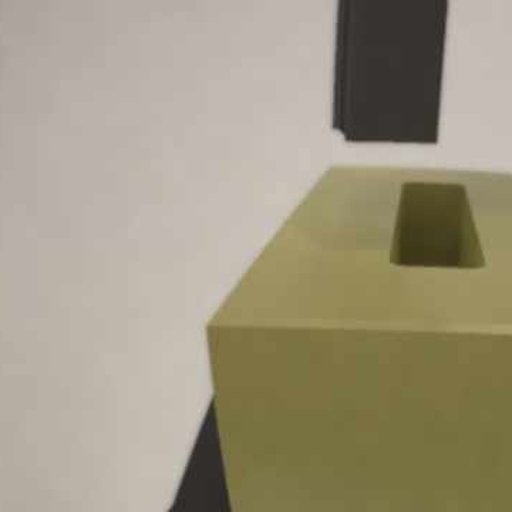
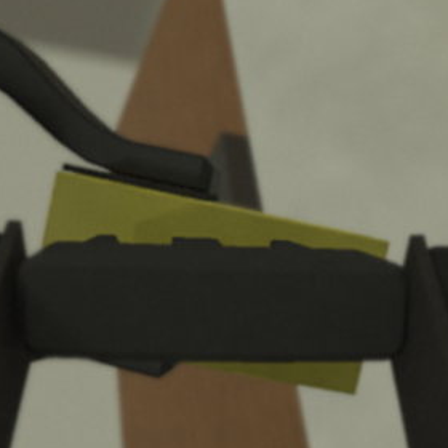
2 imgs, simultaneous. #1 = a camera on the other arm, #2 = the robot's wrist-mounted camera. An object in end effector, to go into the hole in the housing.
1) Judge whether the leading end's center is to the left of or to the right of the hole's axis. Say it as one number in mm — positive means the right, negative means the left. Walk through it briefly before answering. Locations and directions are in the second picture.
Leading end at [193, 259], hole at [204, 296]
Gap along the axis ≈ 8.2 mm
Pushed straight in, it lands at [194, 255]
Its miss has a component of 9.2 px to the left
Scale that way ≈ 6.2 px/mm
Offset = 9.2 / 6.2 = 1.5 mm
Answer: -1.5

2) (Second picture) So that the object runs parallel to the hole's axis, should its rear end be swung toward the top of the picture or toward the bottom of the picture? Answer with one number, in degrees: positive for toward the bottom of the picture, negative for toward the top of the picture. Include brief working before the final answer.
Leading end at [193, 259]
30 mm back along its center line: [207, 288]
If it were straight, that would be at [184, 283]
The difference has a component of 5.2 px toward the bottom of the picture
At about 9.05 px/mm, that's 5.2 / 9.05 = 0.6 mm
Its rear end leans asin(0.6 / 30) = 1° that way, so its leading end points toward the top of the picture
Answer: -1

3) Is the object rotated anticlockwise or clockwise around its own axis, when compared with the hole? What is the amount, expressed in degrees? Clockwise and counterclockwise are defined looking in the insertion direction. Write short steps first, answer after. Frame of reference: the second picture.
Across its leading end, its midline runs from [95, 256] to [290, 261]
Matched to the hole, that would run from [97, 239] to [288, 278]
So it's rolled about 10° anticlockwise
Answer: anticlockwise, 10 deg

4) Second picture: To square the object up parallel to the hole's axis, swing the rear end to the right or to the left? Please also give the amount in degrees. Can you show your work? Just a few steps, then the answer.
Leading end at [193, 259]
30 mm back along its center line: [207, 288]
If it were straight, that would be at [184, 283]
The difference has a component of 22.2 px to the right
At about 9.1 px/mm, that's 22.2 / 9.1 = 2.4 mm
Its rear end leans asin(2.4 / 30) = 5° that way, so its leading end points to the left
Answer: left, 5 deg

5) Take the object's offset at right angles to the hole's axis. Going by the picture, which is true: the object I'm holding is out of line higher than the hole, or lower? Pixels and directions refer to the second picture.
higher

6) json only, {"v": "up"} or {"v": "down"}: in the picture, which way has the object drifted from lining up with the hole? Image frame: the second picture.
{"v": "up"}
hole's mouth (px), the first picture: [435, 214]
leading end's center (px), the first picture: [373, 134]
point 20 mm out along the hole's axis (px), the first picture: [447, 13]
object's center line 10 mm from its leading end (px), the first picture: [378, 28]
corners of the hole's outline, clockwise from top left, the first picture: [402, 181], [464, 184], [487, 269], [387, 265]
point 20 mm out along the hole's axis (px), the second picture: [202, 316]
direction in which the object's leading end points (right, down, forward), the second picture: [-0.18, -0.04, 0.98]
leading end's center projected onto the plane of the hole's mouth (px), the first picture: [370, 219]
